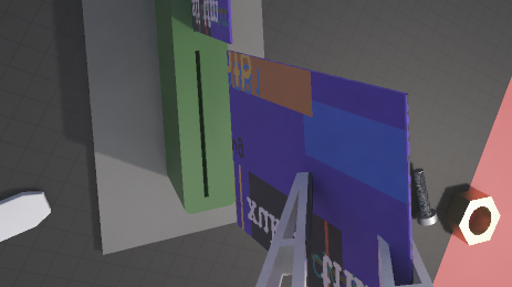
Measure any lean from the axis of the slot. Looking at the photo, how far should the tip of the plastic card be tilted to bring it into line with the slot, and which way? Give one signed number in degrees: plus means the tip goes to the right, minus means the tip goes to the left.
7.5°
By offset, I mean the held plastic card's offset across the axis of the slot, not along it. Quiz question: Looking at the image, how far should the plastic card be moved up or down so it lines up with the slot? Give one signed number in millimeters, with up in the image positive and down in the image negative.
-4.4 mm
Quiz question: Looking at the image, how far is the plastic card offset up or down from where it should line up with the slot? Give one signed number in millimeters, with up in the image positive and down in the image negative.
+4.4 mm
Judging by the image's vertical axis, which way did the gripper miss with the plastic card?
Up
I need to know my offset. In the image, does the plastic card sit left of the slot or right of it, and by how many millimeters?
Right of it, 1.5 mm
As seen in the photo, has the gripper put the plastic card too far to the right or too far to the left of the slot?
It has put it too far to the right.
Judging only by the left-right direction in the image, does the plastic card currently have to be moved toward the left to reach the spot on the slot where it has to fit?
Yes
